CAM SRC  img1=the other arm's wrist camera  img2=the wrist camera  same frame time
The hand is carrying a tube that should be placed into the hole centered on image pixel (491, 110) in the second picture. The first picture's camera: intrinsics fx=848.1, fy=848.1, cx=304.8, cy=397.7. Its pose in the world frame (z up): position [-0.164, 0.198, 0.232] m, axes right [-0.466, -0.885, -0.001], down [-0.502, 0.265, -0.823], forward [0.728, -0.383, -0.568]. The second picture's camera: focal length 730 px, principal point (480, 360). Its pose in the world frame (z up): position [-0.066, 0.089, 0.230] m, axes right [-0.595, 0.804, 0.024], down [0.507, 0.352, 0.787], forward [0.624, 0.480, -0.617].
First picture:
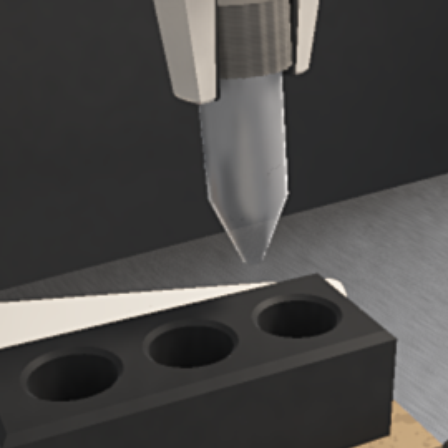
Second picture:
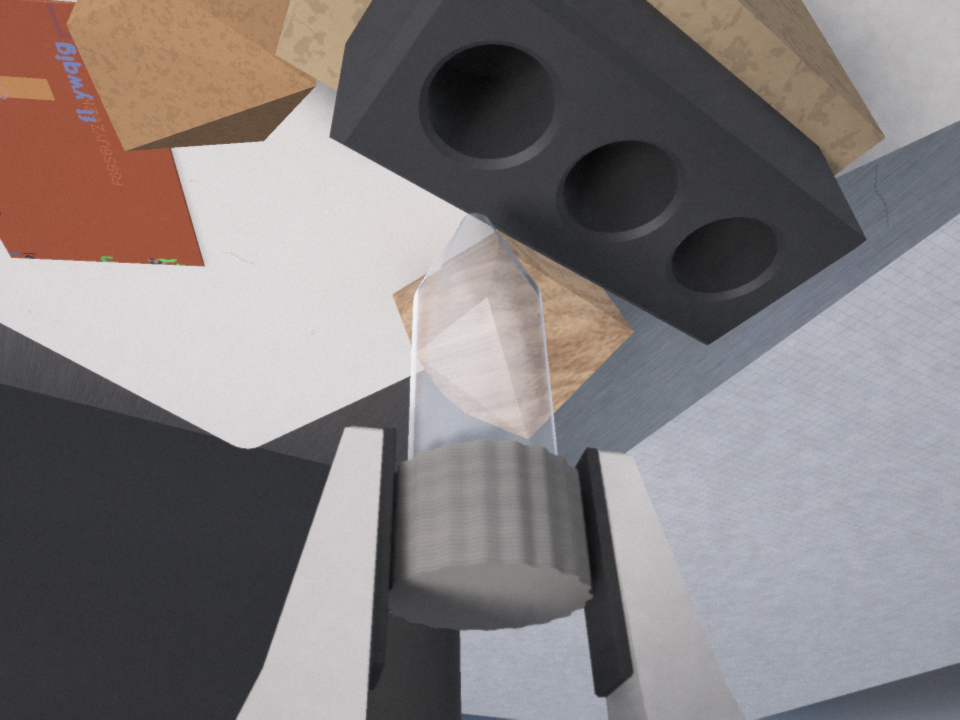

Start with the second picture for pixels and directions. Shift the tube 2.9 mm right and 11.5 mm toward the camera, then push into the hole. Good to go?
Not yet. Tilt the tube's rear end 2 degrees toward the camera, pivoting on its tip. Then make that move, and push it straight in.
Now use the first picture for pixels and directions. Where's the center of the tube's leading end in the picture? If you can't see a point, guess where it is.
(253, 260)
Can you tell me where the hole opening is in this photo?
(297, 315)
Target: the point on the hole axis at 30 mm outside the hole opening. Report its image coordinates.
(296, 178)
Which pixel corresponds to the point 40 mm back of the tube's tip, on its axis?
(237, 64)
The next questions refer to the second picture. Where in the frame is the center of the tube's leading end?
(475, 224)
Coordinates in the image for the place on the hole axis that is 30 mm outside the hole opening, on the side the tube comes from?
(500, 270)
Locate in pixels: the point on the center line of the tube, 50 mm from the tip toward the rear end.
(486, 583)
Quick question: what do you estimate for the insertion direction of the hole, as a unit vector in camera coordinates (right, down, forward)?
[-0.02, -0.79, 0.62]
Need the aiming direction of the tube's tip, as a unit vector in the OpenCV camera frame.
[-0.03, -0.81, 0.59]
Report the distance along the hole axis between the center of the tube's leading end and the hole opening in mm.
9.3 mm
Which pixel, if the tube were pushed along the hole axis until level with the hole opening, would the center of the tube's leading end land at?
(473, 181)
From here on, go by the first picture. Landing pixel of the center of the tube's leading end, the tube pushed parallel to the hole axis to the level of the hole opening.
(254, 299)
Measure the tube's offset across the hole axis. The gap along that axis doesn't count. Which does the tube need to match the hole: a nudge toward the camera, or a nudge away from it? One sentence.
It needs a nudge toward the camera.
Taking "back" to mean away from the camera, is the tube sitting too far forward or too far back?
too far back
